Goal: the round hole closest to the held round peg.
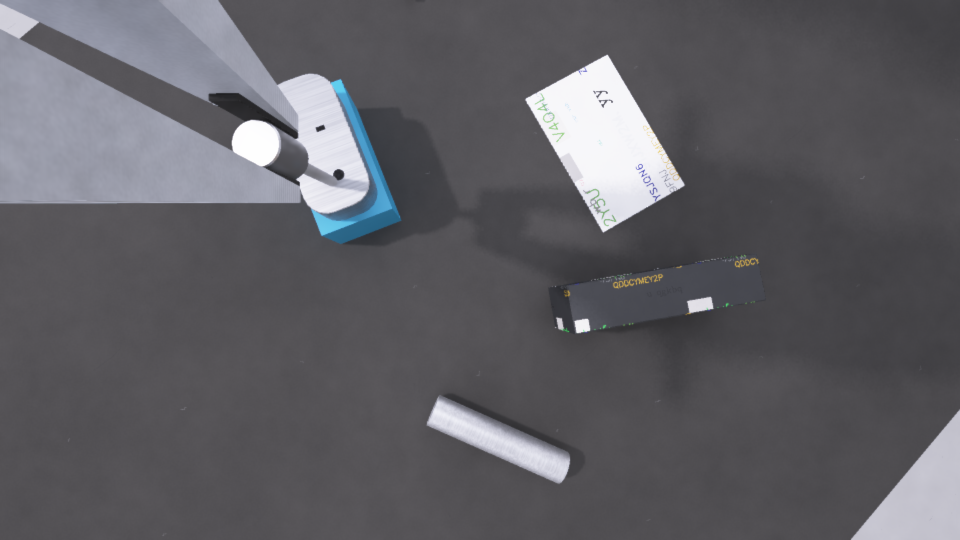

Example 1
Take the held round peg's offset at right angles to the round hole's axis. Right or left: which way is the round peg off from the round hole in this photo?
It's off to the left.
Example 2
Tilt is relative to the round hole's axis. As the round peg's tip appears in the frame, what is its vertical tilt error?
Tip tilted up
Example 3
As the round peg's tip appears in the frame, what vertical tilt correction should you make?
Tip tilted down
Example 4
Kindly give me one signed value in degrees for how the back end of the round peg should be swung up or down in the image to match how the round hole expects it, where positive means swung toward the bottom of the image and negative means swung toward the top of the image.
-5.5°
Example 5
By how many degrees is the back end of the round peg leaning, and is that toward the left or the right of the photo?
3.1°, toward the left.
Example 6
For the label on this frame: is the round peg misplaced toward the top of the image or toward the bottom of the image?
Bottom
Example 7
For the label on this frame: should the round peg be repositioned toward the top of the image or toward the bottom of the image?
Top
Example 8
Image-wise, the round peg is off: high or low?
Low
